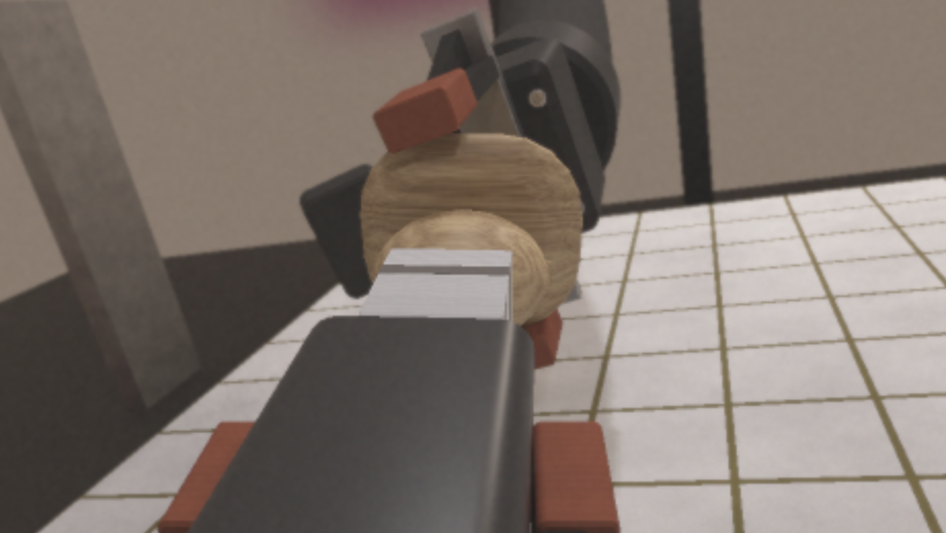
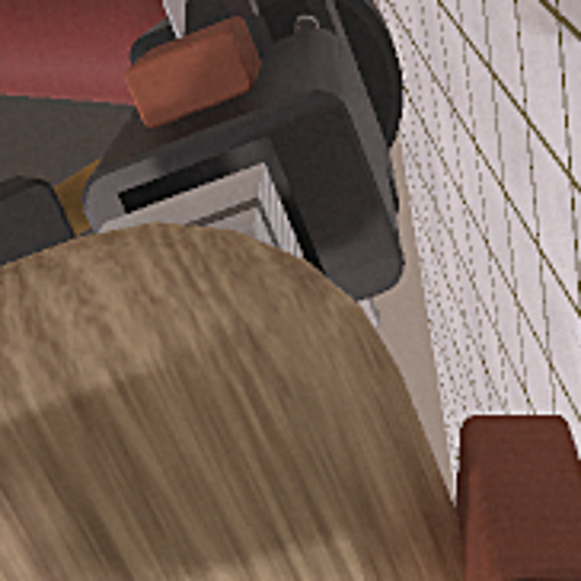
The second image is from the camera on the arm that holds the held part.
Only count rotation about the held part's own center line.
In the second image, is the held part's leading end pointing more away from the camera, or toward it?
Away

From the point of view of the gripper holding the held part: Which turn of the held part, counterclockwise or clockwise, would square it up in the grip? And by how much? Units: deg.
21° clockwise

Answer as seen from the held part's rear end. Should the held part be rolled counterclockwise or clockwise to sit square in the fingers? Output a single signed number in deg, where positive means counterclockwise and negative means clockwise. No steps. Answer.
-21

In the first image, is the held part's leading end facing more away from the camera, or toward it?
Toward

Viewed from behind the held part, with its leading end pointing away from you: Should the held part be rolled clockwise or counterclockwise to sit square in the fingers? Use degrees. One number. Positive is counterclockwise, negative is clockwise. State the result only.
-21
